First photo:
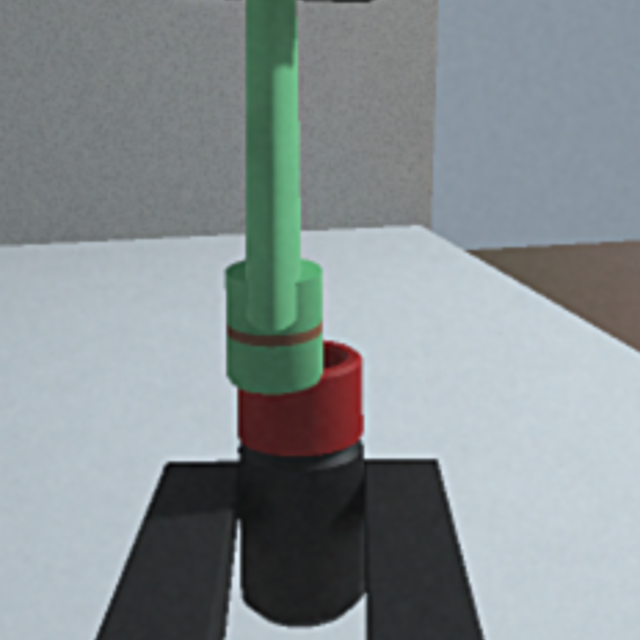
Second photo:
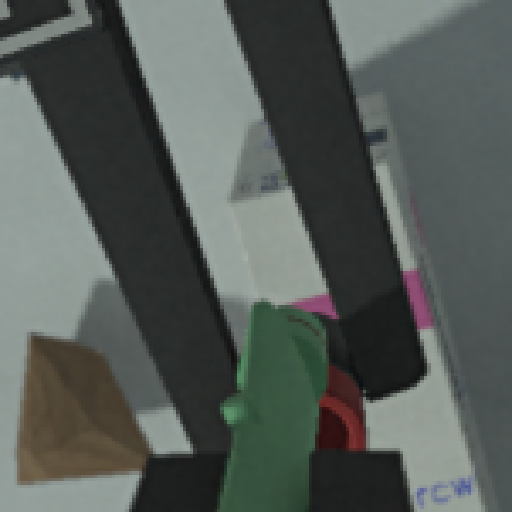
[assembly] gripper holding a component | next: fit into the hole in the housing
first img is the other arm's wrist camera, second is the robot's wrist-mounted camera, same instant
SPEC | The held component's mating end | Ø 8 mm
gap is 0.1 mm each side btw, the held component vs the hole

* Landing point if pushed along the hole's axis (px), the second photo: (285, 338)
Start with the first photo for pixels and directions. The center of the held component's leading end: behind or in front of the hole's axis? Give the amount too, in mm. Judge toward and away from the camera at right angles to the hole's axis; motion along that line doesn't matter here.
In front, 10.8 mm
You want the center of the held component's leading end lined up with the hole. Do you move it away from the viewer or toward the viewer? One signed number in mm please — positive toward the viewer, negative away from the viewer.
-10.8
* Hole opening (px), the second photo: (308, 445)
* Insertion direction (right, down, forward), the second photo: [-0.08, -0.14, 0.99]
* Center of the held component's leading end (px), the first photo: (274, 376)
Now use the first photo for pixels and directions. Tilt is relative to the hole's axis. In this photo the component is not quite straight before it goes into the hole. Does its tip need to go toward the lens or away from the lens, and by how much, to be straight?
Toward the lens, 3°
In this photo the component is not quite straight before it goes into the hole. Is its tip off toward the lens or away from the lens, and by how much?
Away from the lens, 3°
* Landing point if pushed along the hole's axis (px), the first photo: (275, 396)
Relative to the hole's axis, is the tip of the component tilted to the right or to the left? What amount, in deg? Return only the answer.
Left, 1°
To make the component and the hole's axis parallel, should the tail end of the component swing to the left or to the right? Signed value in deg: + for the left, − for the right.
1
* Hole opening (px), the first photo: (299, 356)
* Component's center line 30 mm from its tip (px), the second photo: (273, 465)
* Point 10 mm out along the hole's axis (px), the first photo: (297, 249)
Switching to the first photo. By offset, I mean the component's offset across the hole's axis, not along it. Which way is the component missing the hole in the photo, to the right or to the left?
It's missing it to the left.
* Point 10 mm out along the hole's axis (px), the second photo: (309, 490)
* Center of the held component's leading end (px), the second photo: (285, 345)
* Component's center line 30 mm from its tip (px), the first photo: (271, 20)
